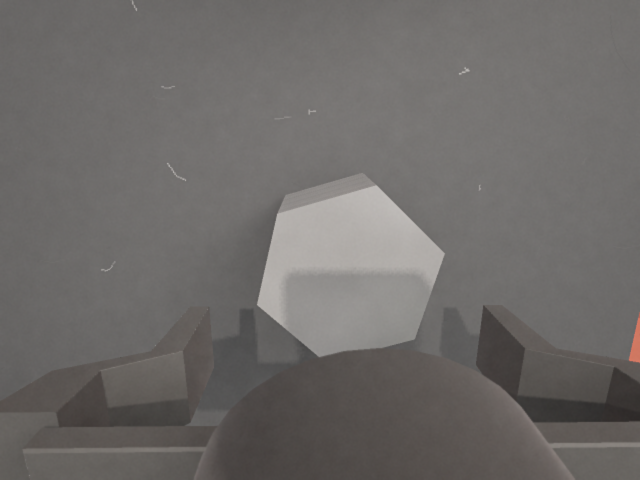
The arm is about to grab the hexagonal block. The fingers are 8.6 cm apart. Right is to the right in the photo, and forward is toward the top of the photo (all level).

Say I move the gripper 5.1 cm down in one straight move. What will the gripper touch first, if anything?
Nothing

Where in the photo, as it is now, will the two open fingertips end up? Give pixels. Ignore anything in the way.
(240, 278) and (433, 277)

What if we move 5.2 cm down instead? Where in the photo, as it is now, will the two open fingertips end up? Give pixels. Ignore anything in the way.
(241, 277) and (432, 276)

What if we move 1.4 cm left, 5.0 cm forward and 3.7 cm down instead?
(188, 168) and (417, 168)
